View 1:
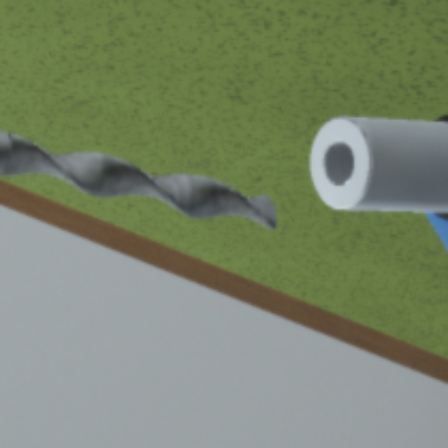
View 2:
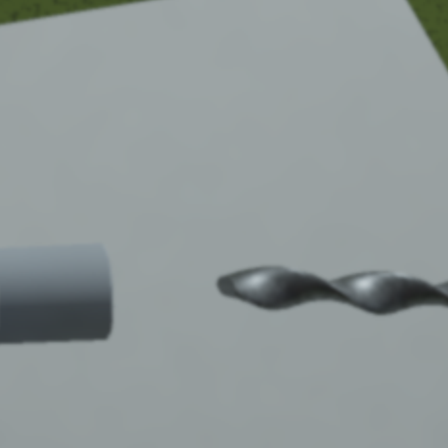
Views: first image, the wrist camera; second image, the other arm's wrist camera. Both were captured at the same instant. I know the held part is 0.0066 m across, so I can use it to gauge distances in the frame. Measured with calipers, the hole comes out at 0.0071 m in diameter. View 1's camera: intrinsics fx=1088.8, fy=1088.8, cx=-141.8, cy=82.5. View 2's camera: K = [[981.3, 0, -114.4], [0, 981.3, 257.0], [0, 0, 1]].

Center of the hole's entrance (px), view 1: (338, 162)
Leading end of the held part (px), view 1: (268, 212)
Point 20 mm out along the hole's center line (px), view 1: (229, 158)
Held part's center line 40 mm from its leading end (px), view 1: (33, 161)
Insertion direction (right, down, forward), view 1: [0.97, 0.05, 0.24]
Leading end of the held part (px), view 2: (225, 286)
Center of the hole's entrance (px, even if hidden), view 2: (105, 291)
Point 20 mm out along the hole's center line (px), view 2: (235, 286)
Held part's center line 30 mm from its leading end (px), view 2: (421, 295)
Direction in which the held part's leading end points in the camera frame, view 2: [-1.00, -0.05, -0.09]
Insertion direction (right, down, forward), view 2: [-1.00, 0.04, 0.05]
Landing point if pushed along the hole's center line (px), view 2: (116, 290)
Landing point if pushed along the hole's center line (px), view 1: (356, 215)
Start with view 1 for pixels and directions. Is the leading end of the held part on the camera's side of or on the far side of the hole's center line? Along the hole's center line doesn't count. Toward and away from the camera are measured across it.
Camera's side
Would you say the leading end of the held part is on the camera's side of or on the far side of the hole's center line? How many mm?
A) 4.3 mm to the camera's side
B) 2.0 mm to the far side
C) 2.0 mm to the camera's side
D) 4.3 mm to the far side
A
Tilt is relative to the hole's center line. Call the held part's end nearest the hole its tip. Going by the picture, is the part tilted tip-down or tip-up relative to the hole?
tip-down
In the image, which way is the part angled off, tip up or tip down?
Tip down
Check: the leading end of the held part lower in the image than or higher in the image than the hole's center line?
Lower
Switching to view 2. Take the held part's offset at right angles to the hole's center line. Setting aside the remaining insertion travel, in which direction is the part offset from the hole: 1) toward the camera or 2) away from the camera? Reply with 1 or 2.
1
